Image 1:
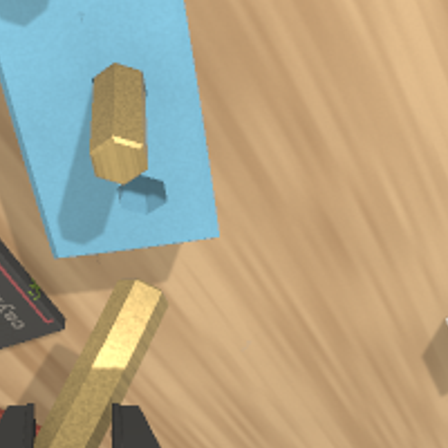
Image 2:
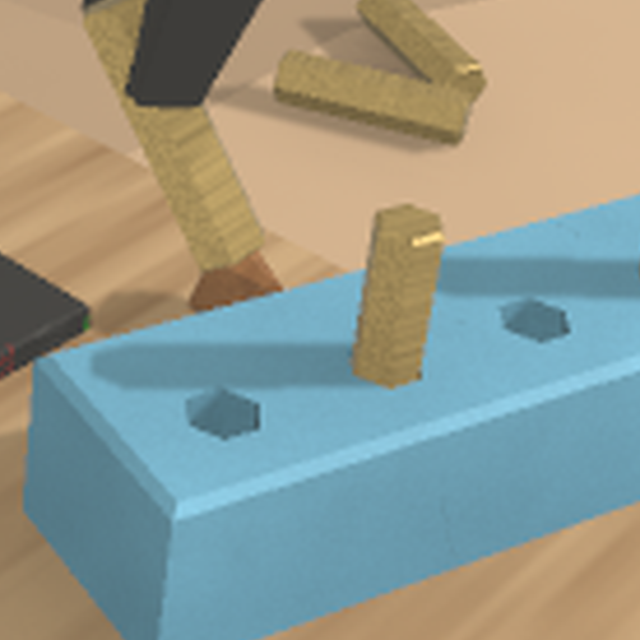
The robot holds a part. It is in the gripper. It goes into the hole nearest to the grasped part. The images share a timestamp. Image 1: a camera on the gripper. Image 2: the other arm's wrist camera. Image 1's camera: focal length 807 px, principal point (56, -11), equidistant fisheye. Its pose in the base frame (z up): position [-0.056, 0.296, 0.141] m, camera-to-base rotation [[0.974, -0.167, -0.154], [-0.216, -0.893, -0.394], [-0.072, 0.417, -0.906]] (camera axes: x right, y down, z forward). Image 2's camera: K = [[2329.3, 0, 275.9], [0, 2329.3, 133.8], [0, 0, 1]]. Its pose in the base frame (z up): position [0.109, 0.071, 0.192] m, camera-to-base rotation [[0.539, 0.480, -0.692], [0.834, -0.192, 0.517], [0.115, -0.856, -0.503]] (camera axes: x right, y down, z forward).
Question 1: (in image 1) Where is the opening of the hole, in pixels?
(142, 195)
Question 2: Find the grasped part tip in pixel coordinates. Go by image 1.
(145, 289)
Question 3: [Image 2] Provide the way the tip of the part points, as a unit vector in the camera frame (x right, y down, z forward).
[0.40, 0.88, 0.25]
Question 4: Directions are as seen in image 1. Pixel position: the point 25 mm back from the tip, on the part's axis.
(76, 424)
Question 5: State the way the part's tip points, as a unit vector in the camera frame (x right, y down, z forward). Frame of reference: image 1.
[0.45, -0.69, 0.57]
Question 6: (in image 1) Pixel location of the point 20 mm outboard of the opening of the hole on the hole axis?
(143, 270)
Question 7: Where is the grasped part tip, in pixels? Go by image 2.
(233, 254)
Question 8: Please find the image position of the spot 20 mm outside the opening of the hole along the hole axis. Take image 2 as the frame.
(241, 273)
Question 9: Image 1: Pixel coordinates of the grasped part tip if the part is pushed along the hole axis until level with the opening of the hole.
(143, 200)
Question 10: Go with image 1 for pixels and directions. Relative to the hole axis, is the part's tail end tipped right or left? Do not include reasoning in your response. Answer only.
left
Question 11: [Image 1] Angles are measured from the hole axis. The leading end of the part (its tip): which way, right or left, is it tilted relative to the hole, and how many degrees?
Right, 25°
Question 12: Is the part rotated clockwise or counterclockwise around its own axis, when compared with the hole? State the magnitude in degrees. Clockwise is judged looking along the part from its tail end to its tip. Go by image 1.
counterclockwise, 3°
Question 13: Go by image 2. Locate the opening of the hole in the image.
(223, 413)
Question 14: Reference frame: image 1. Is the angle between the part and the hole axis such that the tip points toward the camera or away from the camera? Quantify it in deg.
toward, 23°
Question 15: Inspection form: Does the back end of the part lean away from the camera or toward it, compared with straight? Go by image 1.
The back end leans 23° away from the camera.
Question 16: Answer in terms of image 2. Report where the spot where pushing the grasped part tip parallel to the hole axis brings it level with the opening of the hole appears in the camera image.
(213, 416)
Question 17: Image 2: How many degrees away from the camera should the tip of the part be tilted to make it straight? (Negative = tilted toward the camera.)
14°
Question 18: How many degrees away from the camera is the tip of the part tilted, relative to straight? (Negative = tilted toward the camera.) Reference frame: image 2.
-14°
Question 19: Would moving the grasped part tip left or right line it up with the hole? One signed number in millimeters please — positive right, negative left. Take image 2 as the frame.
1.1
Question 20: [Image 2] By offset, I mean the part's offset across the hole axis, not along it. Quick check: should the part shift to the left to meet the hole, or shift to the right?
It should shift to the right.
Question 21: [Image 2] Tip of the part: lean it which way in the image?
Left
